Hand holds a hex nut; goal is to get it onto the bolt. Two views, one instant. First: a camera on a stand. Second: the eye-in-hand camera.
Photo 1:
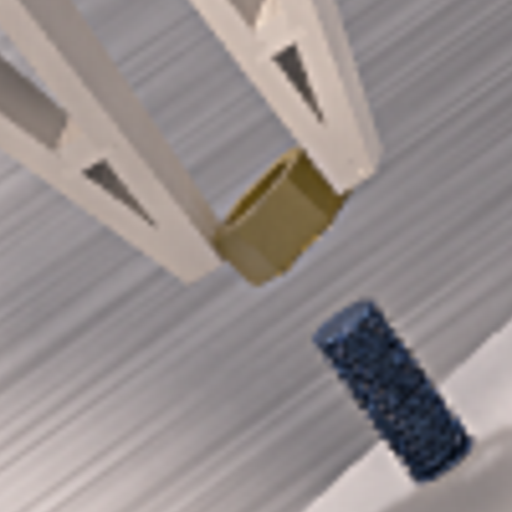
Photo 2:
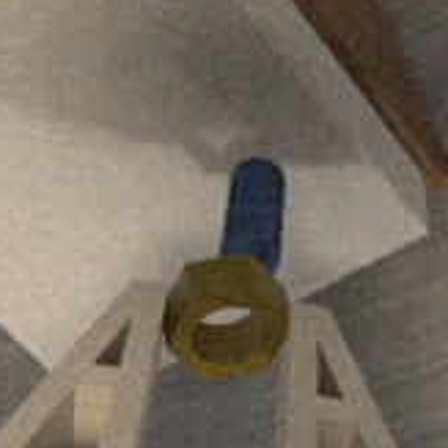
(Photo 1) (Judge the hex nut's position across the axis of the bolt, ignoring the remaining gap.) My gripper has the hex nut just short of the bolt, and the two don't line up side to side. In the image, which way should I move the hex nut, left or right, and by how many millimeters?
Left, 2.0 mm
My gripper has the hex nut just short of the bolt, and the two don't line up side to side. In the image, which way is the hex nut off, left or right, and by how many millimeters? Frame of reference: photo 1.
Right, 2.0 mm
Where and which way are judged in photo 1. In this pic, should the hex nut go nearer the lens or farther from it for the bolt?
Farther
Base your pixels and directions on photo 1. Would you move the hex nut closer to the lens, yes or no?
No
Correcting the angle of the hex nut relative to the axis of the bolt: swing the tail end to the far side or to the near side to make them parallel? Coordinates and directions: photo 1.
near side
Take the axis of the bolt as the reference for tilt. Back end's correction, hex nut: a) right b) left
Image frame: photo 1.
a
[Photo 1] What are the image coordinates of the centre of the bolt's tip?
(342, 320)
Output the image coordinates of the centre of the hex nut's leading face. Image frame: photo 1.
(306, 237)
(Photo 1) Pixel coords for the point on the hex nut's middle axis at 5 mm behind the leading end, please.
(270, 204)
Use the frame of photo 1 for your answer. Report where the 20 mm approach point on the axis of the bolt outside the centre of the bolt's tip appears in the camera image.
(231, 165)
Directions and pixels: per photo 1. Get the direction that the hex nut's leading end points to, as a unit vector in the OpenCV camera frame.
[0.71, 0.67, 0.23]
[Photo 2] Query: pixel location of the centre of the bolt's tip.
(249, 261)
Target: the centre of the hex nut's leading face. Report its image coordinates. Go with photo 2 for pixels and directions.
(222, 296)
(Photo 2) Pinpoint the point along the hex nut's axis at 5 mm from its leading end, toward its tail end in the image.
(228, 326)
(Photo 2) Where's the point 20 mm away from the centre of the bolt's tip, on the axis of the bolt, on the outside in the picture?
(236, 371)
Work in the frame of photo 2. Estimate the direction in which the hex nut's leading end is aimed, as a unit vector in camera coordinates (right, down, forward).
[-0.15, -0.57, 0.81]
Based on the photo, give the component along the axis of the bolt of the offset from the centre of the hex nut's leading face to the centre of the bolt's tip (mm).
10.0
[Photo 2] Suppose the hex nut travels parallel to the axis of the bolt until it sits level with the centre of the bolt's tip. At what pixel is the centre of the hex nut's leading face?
(229, 246)
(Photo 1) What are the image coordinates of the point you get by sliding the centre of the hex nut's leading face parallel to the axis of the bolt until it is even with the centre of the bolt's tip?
(362, 314)
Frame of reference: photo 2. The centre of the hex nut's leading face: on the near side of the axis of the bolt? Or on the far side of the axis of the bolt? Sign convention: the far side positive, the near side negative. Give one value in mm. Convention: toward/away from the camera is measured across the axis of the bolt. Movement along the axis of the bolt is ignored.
-2.0
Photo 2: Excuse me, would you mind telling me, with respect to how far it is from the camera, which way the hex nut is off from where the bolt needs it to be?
Too near the camera
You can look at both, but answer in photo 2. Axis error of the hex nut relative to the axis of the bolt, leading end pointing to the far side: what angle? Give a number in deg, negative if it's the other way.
-1
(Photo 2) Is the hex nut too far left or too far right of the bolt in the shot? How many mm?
Left, 2.7 mm
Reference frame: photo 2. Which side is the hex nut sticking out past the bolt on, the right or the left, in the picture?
left
